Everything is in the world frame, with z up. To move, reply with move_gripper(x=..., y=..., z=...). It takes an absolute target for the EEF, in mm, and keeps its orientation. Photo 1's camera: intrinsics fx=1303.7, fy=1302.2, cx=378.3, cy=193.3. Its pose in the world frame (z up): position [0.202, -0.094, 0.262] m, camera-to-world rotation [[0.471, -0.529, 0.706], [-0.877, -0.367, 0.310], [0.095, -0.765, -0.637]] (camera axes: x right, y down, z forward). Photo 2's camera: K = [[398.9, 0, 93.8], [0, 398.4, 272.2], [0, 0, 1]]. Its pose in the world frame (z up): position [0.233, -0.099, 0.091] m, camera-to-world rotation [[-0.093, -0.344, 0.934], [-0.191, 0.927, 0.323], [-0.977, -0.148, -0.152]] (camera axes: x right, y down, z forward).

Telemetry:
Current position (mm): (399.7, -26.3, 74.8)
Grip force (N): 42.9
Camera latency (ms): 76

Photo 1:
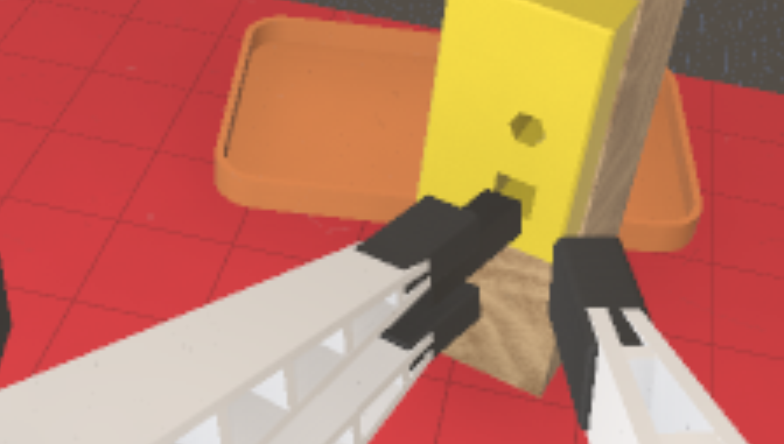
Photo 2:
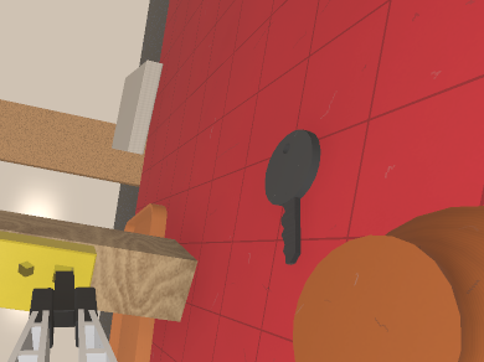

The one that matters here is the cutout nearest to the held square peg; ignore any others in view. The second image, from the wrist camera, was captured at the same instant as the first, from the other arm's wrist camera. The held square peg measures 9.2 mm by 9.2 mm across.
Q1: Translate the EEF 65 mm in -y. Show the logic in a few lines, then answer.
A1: Now at (399.7, -26.3, 74.8)
Move by (0.0, -65.0, 0.0)
x: 399.7 + 0.0 = 399.7
y: -26.3 - 65.0 = -91.3
z: 74.8 + 0.0 = 74.8
=> move_gripper(x=399.7, y=-91.3, z=74.8)
